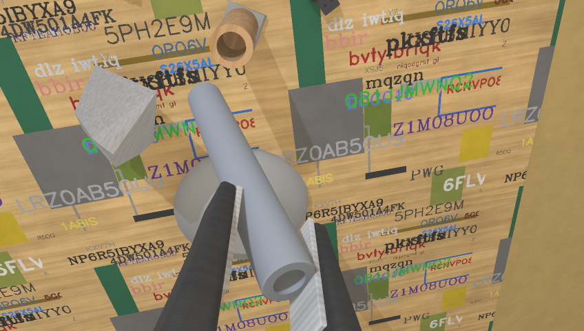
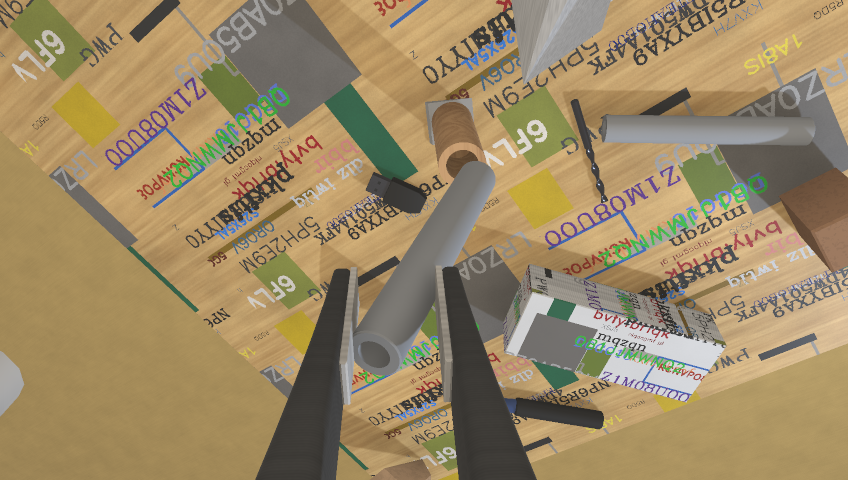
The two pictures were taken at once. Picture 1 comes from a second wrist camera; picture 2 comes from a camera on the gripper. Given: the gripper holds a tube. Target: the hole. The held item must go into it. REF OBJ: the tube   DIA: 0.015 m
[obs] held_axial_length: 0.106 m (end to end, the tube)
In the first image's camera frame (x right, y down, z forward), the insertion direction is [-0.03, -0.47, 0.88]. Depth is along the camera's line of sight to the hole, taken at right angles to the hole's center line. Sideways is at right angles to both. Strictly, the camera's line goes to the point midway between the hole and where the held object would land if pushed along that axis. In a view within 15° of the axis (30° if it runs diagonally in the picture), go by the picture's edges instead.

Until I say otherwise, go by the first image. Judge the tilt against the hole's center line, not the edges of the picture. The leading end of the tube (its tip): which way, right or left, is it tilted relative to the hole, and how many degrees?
Left, 21°
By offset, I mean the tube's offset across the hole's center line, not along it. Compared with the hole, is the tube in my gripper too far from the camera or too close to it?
It's too far from the camera.
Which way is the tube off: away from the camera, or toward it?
away
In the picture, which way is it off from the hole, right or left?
left
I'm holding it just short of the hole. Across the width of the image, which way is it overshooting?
To the left.
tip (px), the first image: (204, 98)
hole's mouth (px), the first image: (231, 46)
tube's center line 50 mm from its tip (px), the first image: (233, 160)
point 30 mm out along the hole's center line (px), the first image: (225, 60)
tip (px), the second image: (477, 178)
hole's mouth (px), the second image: (462, 165)
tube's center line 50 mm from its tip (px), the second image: (439, 242)
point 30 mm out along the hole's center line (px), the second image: (468, 192)
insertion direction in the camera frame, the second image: [-0.04, -0.50, 0.86]
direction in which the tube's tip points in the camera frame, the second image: [0.32, -0.51, 0.80]
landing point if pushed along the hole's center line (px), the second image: (465, 136)
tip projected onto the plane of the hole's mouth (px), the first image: (218, 69)
